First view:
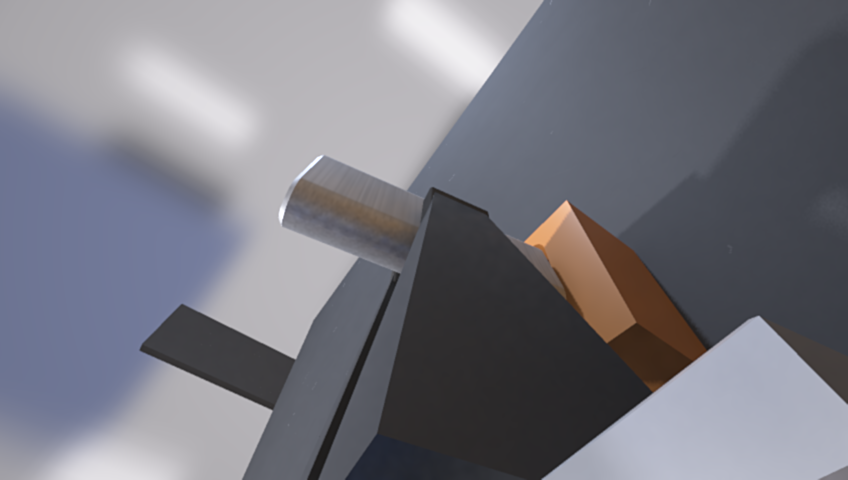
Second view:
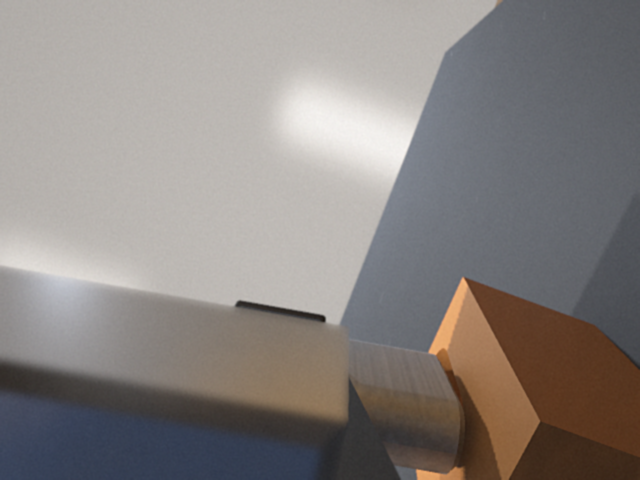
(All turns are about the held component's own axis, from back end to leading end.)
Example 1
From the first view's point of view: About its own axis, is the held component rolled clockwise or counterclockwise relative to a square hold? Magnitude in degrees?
6 deg counterclockwise
